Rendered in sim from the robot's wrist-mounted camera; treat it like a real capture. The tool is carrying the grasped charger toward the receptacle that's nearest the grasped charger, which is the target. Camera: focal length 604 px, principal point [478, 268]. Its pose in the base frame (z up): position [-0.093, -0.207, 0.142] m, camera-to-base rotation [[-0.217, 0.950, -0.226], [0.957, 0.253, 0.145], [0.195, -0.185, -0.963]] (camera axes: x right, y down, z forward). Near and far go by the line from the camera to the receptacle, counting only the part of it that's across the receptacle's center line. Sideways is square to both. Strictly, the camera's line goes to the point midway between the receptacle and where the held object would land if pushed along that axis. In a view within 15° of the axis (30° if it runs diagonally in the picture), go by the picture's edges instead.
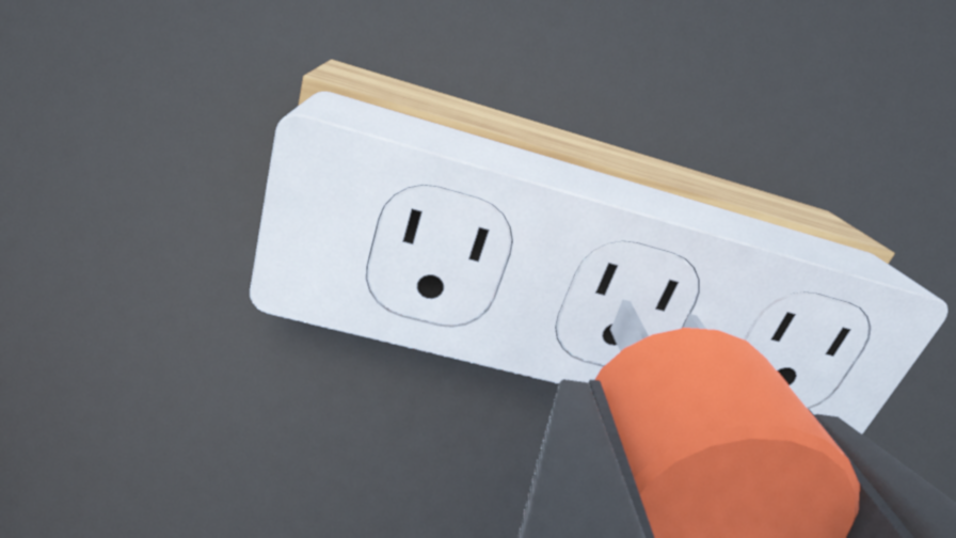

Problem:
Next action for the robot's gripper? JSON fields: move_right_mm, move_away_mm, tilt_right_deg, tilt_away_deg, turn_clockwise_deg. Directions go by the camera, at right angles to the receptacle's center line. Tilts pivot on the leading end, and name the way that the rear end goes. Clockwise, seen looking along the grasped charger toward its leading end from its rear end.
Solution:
{"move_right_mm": 0.2, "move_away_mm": -2.1, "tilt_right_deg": 0, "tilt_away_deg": 0, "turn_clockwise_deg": 3}
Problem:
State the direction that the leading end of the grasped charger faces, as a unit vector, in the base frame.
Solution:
[-0.61, 0.00, -0.80]
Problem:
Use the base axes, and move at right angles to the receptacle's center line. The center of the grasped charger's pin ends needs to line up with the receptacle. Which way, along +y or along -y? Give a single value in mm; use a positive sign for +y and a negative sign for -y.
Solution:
-1
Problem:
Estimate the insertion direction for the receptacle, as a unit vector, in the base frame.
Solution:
[-0.61, 0.00, -0.80]
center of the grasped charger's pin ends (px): [643, 344]
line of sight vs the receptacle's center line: 32.7°
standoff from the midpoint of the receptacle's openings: 10 mm
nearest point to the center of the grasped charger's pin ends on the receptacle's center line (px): [639, 335]
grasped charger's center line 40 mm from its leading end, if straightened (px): [730, 519]
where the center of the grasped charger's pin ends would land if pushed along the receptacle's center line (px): [629, 318]
